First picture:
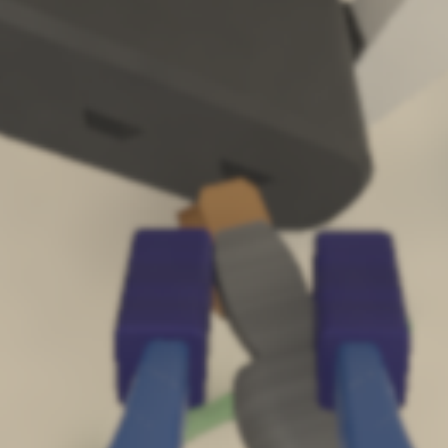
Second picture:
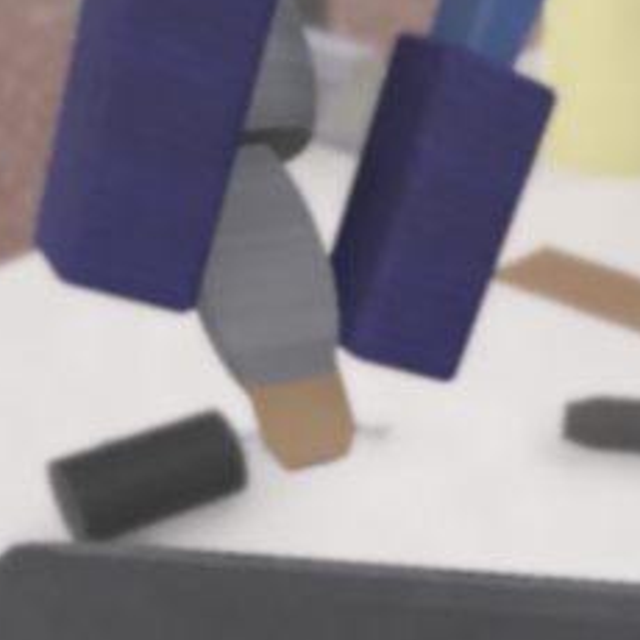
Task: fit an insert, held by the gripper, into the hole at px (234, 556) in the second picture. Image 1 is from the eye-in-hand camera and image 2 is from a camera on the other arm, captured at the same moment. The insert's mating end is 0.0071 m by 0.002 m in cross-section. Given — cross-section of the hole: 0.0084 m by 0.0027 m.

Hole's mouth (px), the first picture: (243, 175)
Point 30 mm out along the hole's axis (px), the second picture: (256, 136)
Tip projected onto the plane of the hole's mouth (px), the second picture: (308, 565)
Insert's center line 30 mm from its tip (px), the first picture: (314, 423)
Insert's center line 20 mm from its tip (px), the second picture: (233, 187)
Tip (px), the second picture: (314, 465)
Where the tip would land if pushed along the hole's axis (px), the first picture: (217, 142)

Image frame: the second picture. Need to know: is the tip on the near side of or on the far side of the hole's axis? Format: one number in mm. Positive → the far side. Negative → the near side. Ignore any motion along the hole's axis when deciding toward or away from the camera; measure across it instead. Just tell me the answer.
-4.5

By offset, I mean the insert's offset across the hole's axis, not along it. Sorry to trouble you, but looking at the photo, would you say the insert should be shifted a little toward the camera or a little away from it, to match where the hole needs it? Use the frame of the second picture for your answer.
away

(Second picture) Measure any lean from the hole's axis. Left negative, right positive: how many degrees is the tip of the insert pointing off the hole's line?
19.4°

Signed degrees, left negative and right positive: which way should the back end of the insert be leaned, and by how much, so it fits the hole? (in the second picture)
+19.4°

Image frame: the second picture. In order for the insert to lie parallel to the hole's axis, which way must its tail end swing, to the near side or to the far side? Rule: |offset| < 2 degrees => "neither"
Near side

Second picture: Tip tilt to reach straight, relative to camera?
6.7° away from the camera.
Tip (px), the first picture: (221, 186)
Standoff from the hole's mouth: 7.1 mm

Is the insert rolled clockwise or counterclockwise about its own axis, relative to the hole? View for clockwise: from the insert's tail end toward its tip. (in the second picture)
Counterclockwise

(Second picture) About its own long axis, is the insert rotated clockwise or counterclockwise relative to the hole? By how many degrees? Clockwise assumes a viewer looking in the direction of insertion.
Counterclockwise, 25.7 degrees
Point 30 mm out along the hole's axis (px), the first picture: (266, 382)

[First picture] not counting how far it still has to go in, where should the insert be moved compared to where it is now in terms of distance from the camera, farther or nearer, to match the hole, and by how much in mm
farther, 6.4 mm
